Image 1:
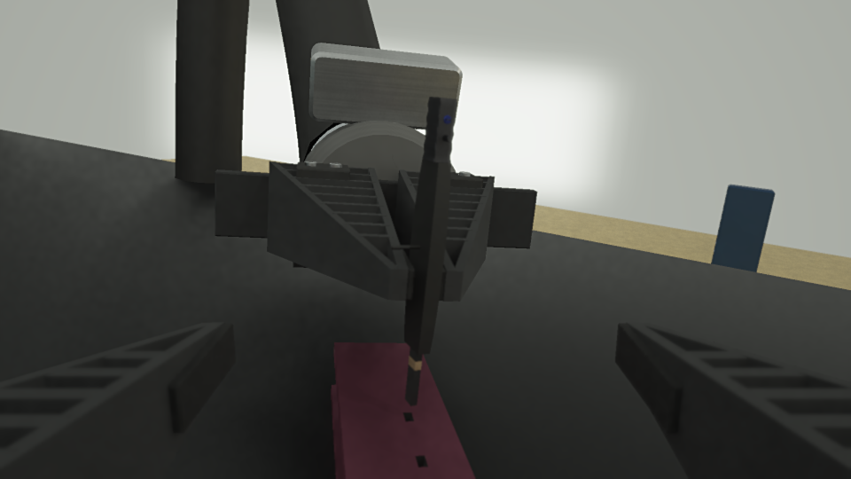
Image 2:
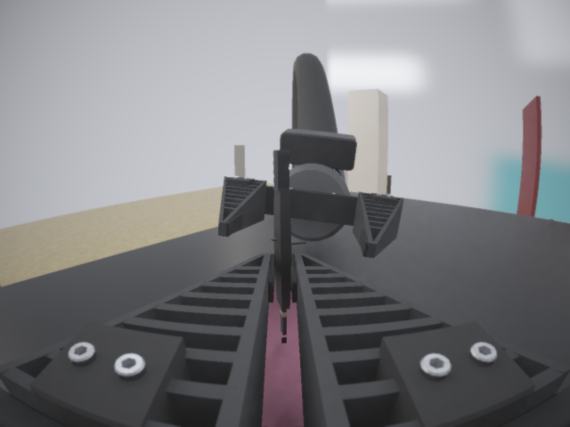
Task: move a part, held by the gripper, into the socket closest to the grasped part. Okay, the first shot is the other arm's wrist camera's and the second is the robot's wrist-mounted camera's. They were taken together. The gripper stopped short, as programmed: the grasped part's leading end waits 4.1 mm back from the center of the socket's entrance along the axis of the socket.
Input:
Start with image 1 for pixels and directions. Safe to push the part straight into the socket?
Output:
Not yet. Turn the part 15° clockwise, as seen from its upper end. Then guide it straight in.

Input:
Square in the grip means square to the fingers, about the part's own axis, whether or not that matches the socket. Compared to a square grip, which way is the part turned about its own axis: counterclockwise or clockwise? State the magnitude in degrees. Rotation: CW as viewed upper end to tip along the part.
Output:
Unclear from this view: probably between 6° counterclockwise and 36° counterclockwise. I'd look again from closer, or from another side.

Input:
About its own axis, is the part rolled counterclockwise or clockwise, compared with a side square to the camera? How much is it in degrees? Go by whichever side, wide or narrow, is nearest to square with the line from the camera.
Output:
Hard to tell from this view: somewhere between 16° counterclockwise and 46° counterclockwise. A closer look or another angle would help.
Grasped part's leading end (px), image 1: (410, 402)
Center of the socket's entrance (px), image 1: (408, 417)
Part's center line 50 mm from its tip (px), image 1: (432, 200)
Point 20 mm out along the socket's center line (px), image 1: (415, 341)
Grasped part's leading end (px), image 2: (283, 332)
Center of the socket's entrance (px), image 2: (284, 340)
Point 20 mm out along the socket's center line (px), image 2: (283, 301)
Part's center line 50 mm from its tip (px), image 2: (281, 215)
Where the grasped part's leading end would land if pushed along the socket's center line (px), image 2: (283, 340)
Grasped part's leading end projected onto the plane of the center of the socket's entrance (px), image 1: (409, 417)

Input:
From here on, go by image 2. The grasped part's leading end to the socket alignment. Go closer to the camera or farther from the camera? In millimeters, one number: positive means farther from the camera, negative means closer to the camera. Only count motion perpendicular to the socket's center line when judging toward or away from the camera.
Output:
-0.1
